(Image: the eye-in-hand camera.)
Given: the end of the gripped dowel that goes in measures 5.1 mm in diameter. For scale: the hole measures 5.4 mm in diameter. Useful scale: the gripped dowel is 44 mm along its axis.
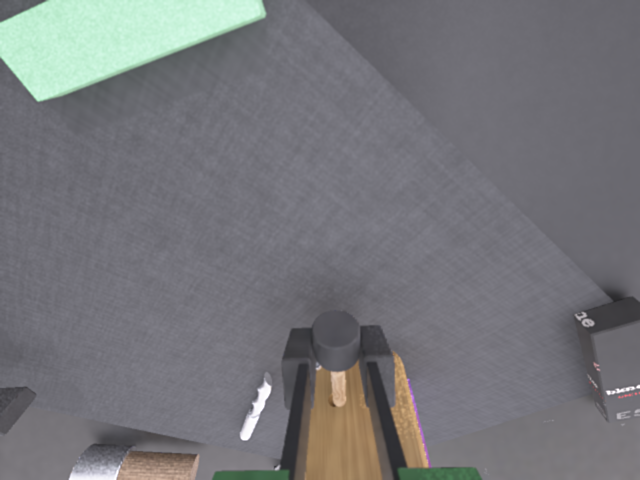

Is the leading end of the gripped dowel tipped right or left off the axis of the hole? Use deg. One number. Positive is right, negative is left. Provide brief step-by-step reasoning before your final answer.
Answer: Leading end at (339, 399)
30 mm back along its center line: (337, 353)
If it were straight, that would be at (316, 363)
The difference has a component of 20.2 px right
At about 2.83 px/mm, that's 20.2 / 2.83 = 7.1 mm
Its rear end leans asin(7.1 / 30) = 14° that way, so its leading end points left
Answer: -14
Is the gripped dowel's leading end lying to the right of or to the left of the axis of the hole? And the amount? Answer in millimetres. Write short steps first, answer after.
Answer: Leading end at (339, 399), hole at (334, 399)
Gap along the axis ≈ 4.0 mm
Pushed straight in, it lands at (342, 403)
Its miss has a component of 7.5 px right
Scale that way ≈ 2.33 px/mm
Offset = 7.5 / 2.33 = 3.2 mm
Answer: Right, 3.2 mm
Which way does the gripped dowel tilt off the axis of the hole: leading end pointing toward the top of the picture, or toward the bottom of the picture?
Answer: Down
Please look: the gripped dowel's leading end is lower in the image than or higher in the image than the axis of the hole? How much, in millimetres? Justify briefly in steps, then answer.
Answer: Leading end at (339, 399), hole at (334, 399)
Gap along the axis ≈ 4.0 mm
Pushed straight in, it lands at (342, 403)
Its miss has a component of 5.0 px toward the bottom of the picture
Scale that way ≈ 2.61 px/mm
Offset = 5.0 / 2.61 = 1.9 mm
Answer: Lower, 1.9 mm
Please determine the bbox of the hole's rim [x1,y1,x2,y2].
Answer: [328, 392, 340, 406]
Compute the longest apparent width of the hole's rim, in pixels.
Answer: 14 px
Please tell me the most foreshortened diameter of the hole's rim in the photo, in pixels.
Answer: 12 px
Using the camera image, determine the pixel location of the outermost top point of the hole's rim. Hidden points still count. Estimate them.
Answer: (334, 393)
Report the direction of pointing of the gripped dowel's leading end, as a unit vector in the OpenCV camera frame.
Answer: [0.07, 0.84, 0.53]
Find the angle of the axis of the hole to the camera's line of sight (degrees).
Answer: 26°
